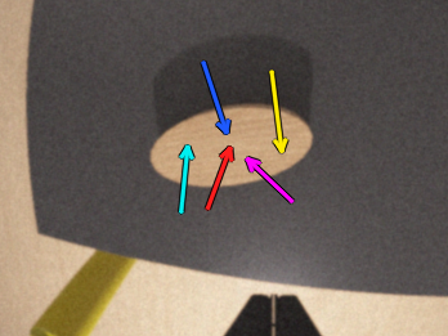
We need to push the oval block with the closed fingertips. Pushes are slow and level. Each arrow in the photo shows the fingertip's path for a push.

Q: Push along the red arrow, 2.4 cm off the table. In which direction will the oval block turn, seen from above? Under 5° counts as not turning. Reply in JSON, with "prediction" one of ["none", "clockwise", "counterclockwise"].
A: {"prediction": "none"}
